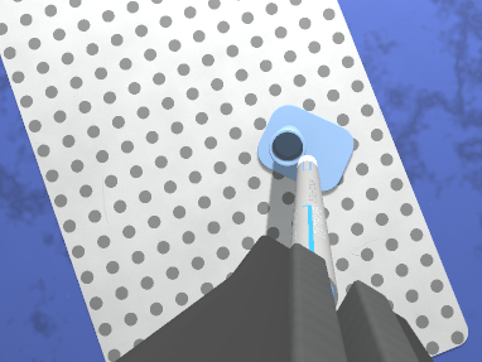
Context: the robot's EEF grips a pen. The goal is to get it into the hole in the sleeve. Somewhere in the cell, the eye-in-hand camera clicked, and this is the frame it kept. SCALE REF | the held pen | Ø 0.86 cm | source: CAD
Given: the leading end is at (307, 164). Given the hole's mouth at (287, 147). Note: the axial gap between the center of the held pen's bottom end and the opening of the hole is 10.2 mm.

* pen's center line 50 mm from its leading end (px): (308, 198)
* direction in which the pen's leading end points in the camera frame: [0.02, -0.02, 1.00]
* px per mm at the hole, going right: 2.2
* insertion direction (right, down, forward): [-0.01, 0.06, 1.00]
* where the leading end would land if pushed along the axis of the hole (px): (306, 161)
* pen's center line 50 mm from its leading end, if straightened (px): (313, 184)
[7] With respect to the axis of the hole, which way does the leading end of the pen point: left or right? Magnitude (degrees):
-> right, 2 degrees
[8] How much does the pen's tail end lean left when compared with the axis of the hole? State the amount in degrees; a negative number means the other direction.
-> 2
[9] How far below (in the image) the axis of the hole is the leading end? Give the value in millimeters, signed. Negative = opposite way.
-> 6.5
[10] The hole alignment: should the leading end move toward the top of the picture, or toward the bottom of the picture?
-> up
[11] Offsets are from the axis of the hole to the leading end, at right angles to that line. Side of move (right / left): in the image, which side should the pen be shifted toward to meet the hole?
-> Left
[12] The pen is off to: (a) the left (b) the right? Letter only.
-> b
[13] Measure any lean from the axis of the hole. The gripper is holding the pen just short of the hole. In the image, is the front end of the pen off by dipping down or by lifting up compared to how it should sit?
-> up
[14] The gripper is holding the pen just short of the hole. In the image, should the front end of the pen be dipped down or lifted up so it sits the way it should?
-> down
